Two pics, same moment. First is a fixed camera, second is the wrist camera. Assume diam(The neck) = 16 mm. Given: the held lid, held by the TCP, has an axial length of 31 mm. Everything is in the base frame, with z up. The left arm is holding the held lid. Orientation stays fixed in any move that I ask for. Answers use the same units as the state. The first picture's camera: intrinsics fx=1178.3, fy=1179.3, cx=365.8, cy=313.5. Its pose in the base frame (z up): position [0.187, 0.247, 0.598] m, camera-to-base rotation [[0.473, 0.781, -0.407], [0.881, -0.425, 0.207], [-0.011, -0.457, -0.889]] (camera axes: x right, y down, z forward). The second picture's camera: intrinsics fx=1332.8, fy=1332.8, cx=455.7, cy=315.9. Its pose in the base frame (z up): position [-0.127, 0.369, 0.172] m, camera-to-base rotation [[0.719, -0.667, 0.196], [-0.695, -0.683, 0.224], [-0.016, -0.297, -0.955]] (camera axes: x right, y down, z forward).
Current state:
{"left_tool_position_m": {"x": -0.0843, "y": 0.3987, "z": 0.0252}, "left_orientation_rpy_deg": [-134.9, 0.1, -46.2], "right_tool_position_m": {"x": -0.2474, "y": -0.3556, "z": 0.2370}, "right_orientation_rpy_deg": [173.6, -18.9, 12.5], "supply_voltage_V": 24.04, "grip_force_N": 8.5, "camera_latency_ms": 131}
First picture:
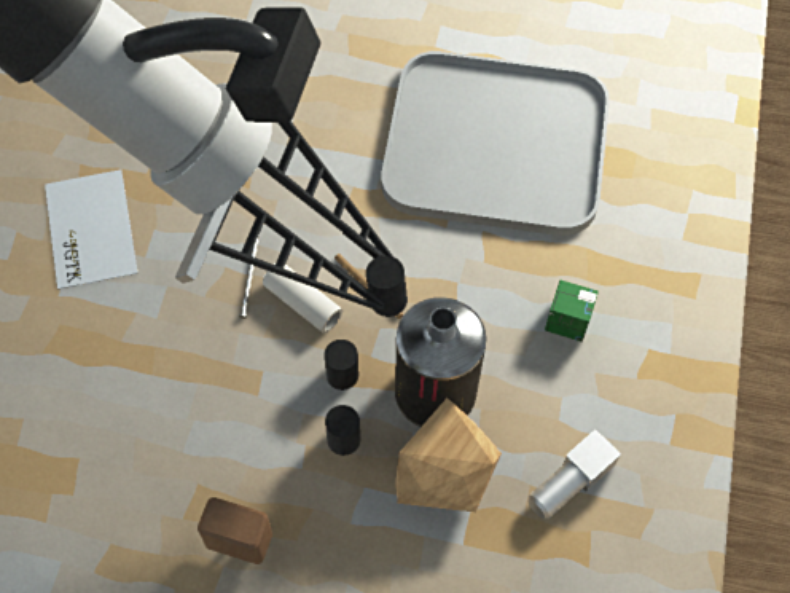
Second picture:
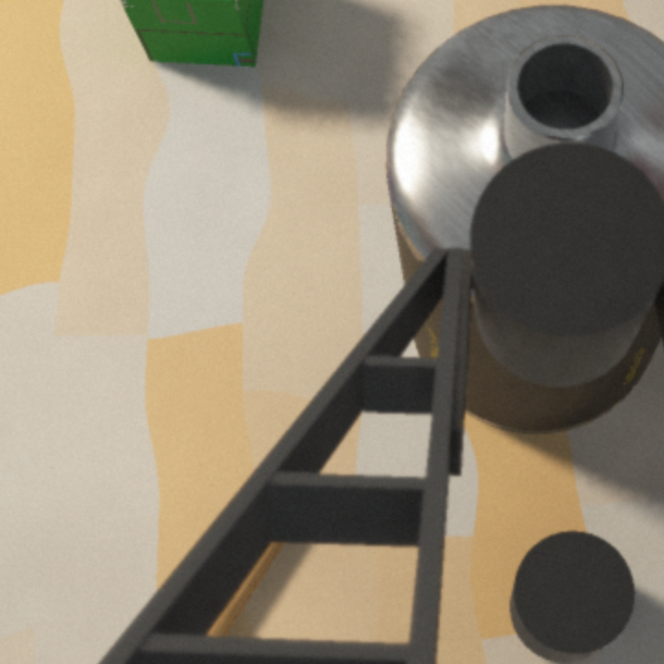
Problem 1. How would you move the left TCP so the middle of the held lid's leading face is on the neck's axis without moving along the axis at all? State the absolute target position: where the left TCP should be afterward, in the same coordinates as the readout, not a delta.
{"x": -0.0606, "y": 0.4205, "z": 0.0252}
